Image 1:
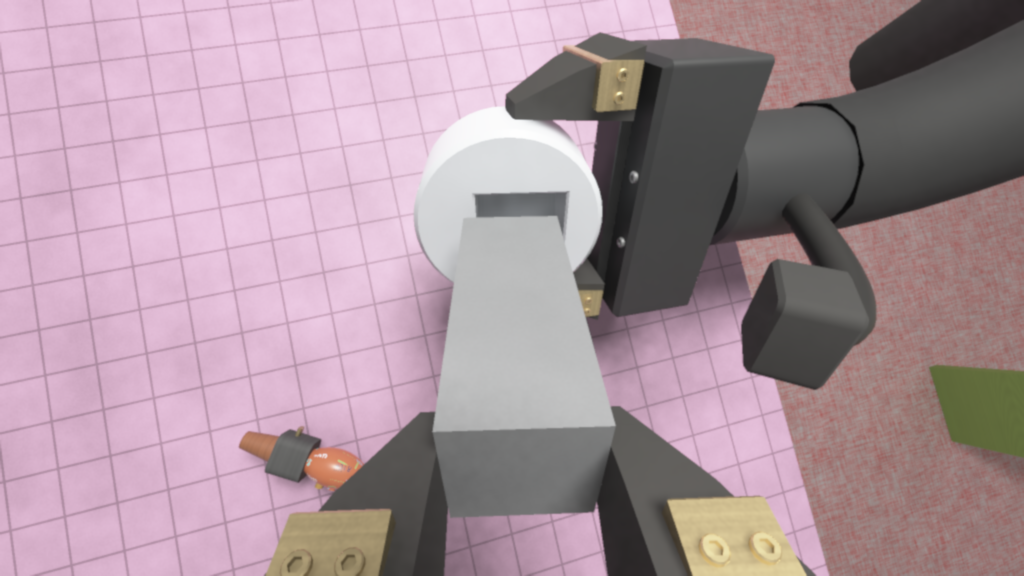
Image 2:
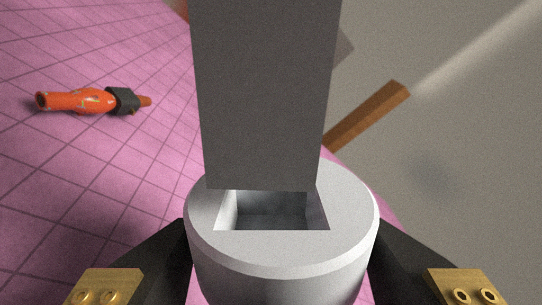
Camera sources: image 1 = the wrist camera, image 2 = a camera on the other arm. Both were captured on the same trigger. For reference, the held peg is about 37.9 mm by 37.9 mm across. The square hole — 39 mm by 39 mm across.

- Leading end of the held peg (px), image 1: (510, 256)
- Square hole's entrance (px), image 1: (520, 234)
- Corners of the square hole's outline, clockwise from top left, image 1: (474, 195), (567, 193), (560, 268), (479, 271)
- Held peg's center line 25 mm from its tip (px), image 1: (512, 291)
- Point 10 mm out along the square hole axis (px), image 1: (522, 246)
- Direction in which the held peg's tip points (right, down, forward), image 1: [-0.03, -0.59, 0.81]
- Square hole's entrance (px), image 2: (271, 194)
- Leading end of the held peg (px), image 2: (262, 165)
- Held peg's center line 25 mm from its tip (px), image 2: (264, 107)
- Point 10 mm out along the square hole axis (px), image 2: (271, 174)
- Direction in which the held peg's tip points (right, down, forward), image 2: [-0.04, 0.91, 0.41]
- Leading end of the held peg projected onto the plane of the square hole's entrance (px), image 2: (263, 187)
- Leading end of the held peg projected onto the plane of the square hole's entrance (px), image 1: (509, 242)

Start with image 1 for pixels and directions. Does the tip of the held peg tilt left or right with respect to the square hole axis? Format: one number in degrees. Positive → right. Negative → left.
1

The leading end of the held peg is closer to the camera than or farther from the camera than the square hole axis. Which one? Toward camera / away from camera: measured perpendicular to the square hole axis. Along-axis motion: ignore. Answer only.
Farther

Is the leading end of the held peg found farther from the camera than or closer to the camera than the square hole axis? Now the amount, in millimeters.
3.4 mm farther

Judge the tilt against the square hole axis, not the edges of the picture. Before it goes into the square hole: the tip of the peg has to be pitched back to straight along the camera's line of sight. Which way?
Toward the lens

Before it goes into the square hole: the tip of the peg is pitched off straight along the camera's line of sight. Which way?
Away from the lens

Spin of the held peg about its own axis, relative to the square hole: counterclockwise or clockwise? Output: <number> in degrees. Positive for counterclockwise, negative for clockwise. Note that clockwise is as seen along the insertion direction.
0

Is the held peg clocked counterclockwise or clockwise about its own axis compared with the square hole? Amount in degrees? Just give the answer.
0°

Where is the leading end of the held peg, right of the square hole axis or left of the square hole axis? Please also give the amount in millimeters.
5.5 mm left

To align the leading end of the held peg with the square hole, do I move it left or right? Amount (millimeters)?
5.5 mm right
